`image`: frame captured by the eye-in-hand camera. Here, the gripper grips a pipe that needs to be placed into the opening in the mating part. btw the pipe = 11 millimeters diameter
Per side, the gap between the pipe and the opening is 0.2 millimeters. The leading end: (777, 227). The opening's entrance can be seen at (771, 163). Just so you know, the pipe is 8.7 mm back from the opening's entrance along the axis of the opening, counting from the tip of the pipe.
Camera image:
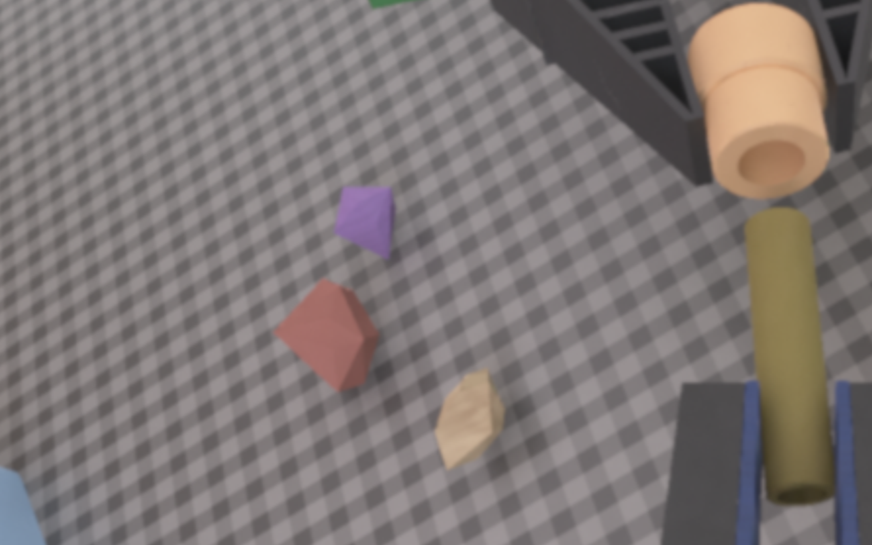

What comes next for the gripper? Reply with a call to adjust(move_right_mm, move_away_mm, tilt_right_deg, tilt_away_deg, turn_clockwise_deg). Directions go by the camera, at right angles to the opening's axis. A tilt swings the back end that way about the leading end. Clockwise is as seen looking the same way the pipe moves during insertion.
adjust(0.9, -5.5, 4, -1, 0)
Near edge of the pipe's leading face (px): (774, 207)
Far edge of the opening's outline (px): (775, 184)
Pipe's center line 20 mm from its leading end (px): (787, 333)
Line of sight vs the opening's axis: 52 degrees
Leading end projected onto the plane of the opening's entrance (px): (770, 184)
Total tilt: 4 degrees
